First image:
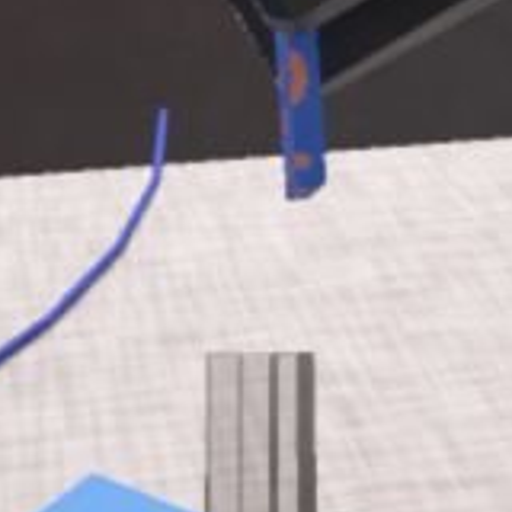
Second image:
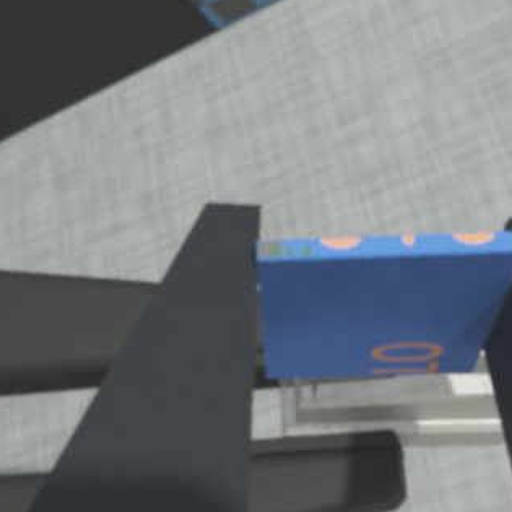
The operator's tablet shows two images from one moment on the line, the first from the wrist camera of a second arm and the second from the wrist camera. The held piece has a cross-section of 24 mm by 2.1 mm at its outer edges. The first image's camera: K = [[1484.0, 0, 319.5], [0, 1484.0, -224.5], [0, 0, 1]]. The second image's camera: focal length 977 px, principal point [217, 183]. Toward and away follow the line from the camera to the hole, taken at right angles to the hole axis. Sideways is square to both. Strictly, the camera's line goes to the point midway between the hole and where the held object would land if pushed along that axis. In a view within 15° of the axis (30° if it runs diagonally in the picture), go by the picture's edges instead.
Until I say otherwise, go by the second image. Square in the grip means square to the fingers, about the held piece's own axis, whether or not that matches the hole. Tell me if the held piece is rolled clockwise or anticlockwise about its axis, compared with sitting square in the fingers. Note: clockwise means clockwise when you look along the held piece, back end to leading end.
anticlockwise
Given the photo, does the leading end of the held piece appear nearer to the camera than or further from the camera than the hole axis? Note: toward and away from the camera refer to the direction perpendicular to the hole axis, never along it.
nearer
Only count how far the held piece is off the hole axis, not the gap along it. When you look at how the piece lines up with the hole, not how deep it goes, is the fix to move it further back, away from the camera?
Yes
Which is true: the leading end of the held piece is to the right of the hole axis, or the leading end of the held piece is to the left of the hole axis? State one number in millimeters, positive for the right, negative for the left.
-5
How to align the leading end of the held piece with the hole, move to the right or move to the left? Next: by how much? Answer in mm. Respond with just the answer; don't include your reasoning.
right, 5 mm
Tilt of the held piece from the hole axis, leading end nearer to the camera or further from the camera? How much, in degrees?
nearer, 1 degree
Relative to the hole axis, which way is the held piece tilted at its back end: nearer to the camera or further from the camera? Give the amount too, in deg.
further, 1 degree
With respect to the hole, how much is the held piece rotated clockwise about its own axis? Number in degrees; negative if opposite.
0
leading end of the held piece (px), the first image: [304, 194]
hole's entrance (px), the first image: [256, 353]
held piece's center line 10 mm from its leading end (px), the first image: [295, 64]
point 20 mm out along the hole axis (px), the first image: [255, 99]
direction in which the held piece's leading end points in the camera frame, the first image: [0.07, 0.95, -0.31]
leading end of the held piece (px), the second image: [367, 368]
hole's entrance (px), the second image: [413, 366]
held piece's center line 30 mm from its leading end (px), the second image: [387, 255]
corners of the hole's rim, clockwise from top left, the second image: [318, 358], [505, 354], [508, 373], [320, 377]
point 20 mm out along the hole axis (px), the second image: [442, 313]
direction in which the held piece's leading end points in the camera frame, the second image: [0.07, 0.51, 0.86]
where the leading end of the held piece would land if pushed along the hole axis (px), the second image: [357, 394]
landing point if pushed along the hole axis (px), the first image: [306, 352]
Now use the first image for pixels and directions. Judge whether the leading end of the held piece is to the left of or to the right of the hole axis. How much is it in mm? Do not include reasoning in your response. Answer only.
right, 4 mm
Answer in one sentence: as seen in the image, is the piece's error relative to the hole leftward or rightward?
Its error is rightward.
